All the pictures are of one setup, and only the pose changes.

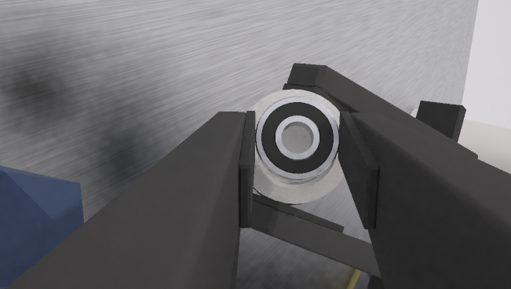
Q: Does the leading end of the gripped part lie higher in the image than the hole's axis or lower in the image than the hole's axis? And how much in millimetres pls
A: 0.0 mm

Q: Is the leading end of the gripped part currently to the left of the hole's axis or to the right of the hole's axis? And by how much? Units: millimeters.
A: 0.0 mm

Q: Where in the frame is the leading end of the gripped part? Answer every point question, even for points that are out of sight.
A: (295, 141)

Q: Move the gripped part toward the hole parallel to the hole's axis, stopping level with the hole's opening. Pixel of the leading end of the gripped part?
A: (294, 145)

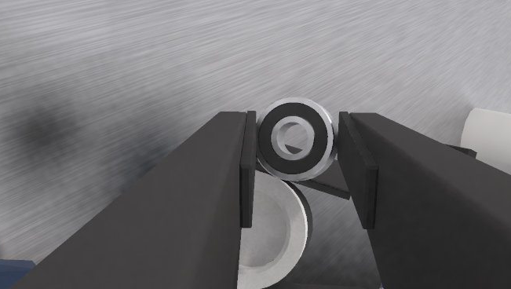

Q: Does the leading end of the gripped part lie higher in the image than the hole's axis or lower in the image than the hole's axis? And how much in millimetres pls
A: 22.2 mm higher

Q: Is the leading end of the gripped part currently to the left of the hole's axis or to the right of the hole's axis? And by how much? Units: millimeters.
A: 14.3 mm right

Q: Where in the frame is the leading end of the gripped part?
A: (298, 139)

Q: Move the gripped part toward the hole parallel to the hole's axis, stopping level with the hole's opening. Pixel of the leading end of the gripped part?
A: (301, 142)

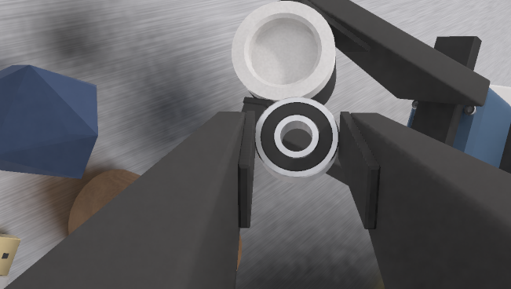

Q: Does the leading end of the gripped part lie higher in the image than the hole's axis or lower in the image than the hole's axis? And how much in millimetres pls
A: 29.7 mm lower

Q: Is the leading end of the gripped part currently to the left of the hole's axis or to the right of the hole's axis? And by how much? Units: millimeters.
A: 5.2 mm right

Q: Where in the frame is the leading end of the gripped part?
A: (297, 143)

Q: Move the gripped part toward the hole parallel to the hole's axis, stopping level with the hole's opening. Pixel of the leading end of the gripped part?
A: (302, 151)

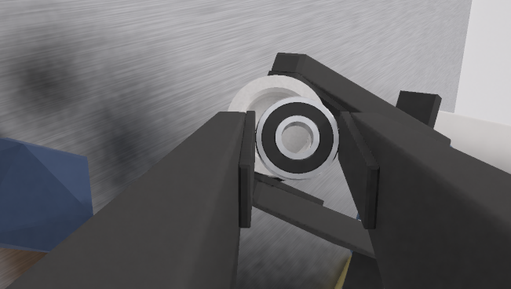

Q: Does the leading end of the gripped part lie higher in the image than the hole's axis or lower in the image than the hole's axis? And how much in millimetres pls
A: 8.2 mm lower

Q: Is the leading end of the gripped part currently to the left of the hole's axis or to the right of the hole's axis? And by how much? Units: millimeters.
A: 4.3 mm right

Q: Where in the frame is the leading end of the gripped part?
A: (295, 141)

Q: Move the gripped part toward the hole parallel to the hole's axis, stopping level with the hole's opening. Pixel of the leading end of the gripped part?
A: (291, 152)

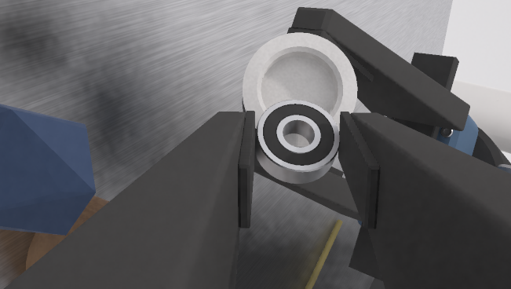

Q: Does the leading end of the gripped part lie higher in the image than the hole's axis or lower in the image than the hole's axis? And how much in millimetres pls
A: 15.5 mm lower

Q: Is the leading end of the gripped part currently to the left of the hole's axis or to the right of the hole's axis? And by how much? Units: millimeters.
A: 2.2 mm left

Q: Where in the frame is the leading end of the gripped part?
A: (294, 146)

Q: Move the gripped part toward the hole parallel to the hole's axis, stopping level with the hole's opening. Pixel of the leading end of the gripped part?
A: (292, 148)

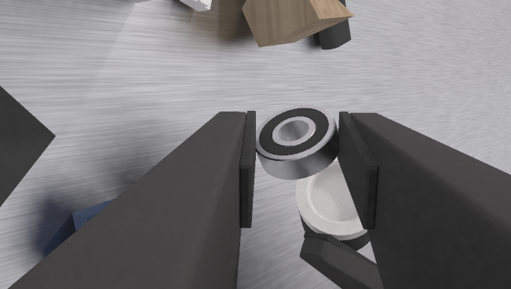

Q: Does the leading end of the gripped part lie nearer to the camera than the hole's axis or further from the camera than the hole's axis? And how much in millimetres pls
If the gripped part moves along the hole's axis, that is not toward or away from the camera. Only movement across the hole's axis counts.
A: 7.8 mm nearer

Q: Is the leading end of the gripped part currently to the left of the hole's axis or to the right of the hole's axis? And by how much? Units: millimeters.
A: 10.2 mm left

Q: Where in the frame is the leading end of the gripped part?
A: (300, 149)

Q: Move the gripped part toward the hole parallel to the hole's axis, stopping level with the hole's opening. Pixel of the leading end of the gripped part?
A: (311, 215)

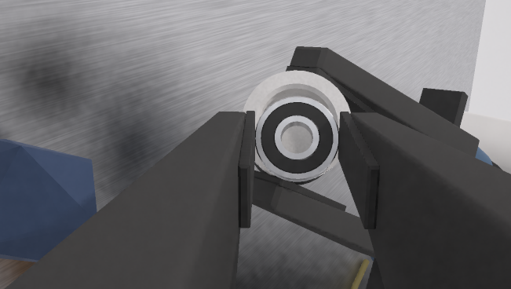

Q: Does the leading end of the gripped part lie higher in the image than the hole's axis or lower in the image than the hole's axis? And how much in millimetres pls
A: 6.3 mm lower

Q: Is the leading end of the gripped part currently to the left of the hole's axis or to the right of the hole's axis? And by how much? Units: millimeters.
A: 0.5 mm left

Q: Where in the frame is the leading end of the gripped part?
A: (296, 141)

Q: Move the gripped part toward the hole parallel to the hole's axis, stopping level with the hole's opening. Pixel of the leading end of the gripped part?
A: (294, 147)
